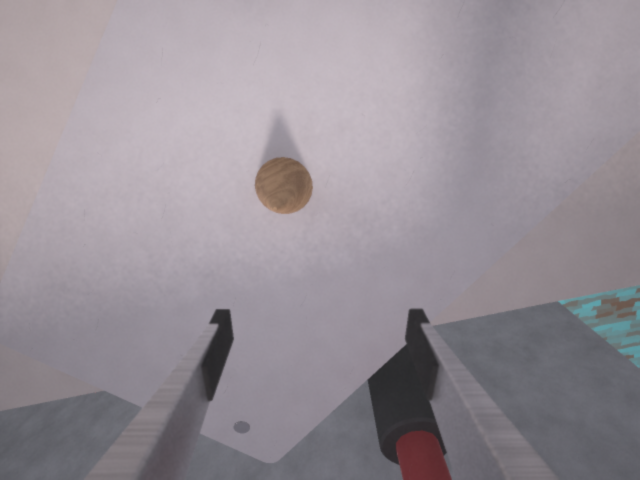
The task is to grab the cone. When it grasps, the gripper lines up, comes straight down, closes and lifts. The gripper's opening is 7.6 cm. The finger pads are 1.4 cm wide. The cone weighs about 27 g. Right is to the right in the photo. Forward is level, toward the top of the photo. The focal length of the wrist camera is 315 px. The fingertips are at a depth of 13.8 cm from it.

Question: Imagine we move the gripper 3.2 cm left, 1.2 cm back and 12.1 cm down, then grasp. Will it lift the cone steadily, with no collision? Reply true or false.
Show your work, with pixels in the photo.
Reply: Open fingertips: (230, 239) and (325, 240)
Their height above the table: 3.9 cm
Way in: clear.
Between the pads: nothing. They close 1.6 cm to the side of it.
Answer: false

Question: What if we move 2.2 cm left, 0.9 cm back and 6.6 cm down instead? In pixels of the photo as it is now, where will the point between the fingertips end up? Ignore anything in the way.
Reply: (283, 269)

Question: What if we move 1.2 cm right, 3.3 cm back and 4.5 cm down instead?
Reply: (338, 319)

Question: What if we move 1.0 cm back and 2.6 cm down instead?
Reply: (319, 307)

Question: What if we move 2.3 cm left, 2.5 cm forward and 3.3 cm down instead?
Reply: (273, 241)
